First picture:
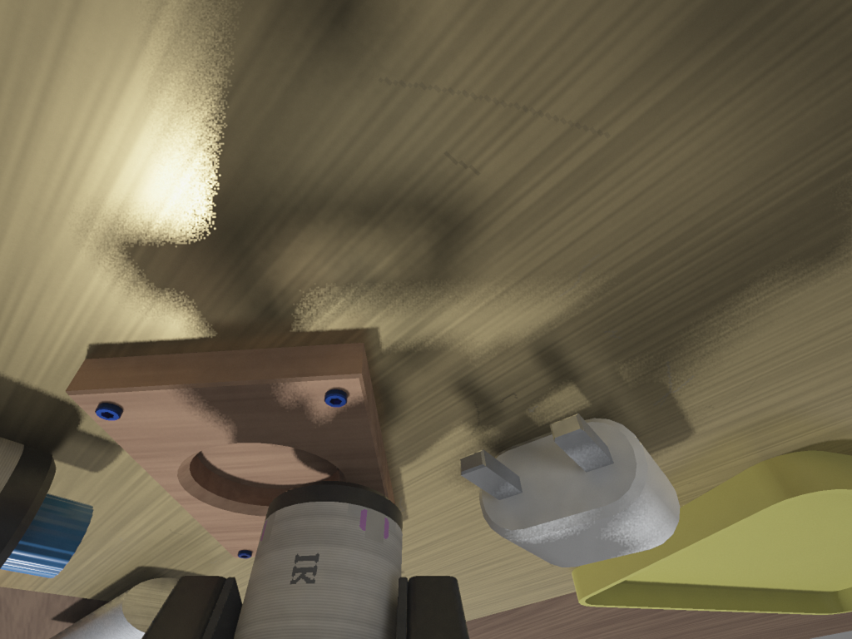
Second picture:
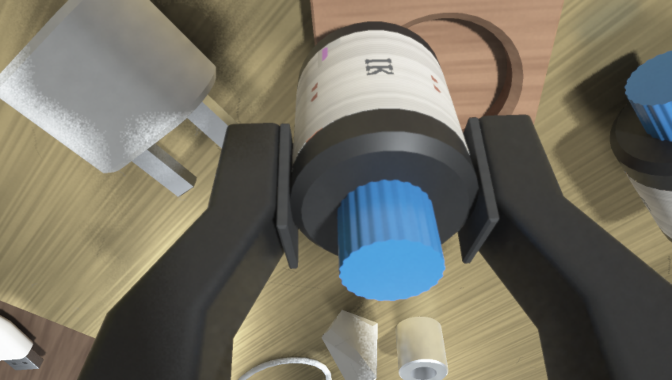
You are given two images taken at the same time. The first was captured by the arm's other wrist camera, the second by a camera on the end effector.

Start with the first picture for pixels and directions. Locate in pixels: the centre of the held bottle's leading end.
[337, 510]
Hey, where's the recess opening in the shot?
[265, 484]
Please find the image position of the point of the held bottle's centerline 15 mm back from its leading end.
[327, 577]
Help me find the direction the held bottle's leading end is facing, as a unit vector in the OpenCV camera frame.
[0.00, -0.66, 0.75]
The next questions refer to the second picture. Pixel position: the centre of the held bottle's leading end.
[368, 84]
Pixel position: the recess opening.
[438, 93]
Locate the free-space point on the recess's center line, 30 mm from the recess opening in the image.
[459, 172]
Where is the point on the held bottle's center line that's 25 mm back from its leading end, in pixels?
[377, 157]
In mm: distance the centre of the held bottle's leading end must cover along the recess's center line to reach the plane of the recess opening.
4.9 mm
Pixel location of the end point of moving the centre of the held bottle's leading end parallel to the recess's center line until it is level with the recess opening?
[368, 74]
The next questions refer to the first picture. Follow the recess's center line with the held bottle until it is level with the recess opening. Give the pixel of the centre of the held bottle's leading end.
[338, 491]
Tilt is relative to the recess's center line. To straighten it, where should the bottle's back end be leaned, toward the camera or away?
It should be leaned away from the camera.
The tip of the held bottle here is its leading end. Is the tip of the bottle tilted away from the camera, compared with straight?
Yes
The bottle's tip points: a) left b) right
b
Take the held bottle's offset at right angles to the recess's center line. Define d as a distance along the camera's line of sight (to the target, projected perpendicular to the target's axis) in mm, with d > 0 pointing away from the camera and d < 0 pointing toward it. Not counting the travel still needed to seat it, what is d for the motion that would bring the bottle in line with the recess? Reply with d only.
-1.1
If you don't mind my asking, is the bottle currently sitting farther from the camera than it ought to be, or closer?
farther
